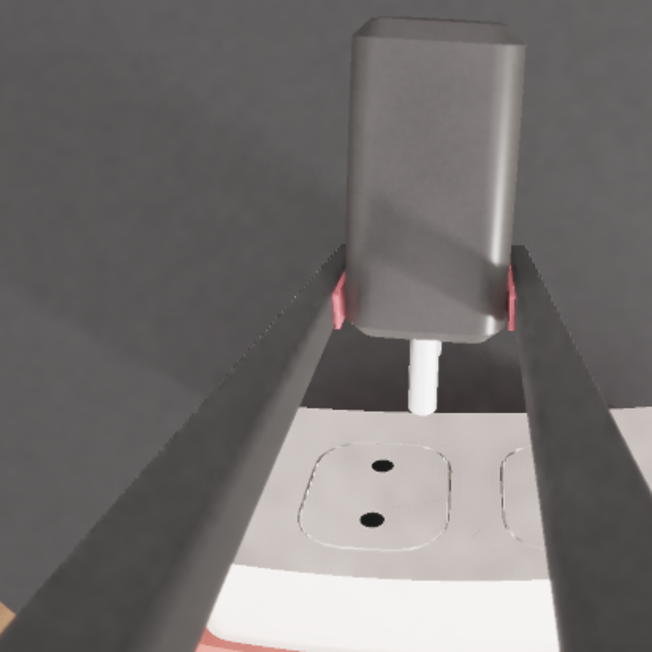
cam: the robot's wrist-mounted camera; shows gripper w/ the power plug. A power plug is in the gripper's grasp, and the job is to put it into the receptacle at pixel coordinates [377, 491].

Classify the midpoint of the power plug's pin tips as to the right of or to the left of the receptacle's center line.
Right
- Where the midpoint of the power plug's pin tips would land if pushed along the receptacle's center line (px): (430, 531)
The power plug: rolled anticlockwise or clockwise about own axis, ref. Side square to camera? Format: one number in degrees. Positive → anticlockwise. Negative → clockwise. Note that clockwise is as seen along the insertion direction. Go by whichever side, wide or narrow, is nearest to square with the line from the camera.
-2
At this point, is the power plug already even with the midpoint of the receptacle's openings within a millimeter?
No
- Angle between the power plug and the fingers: 89°
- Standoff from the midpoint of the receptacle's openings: 35.0 mm
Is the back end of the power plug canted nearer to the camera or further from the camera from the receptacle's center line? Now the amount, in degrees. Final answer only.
Nearer, 1°
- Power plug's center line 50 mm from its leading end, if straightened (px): (420, 86)
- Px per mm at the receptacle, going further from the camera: 2.8
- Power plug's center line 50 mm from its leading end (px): (440, 87)
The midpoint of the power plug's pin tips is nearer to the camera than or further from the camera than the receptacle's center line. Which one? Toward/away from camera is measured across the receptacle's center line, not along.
Nearer
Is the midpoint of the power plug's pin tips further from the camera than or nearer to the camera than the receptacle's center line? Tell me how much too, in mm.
Nearer, 13.8 mm
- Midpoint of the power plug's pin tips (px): (425, 380)
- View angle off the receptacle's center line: 52°
